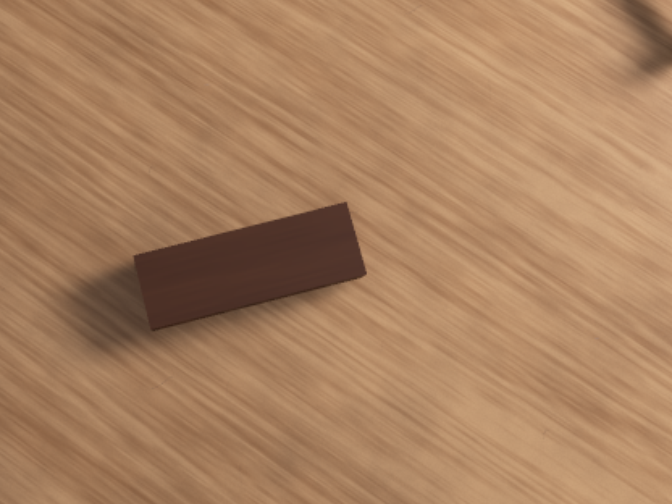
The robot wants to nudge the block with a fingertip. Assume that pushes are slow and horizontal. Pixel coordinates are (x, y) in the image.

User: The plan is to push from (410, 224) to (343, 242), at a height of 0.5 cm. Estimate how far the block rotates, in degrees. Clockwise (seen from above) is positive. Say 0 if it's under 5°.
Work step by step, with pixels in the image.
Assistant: In the image, it goes mostly left.
The center of mass is at (249, 266).
The push's line passes through the center of mass.
Pushing left, through the center of mass, slides it with almost no turn.
Answer: 0
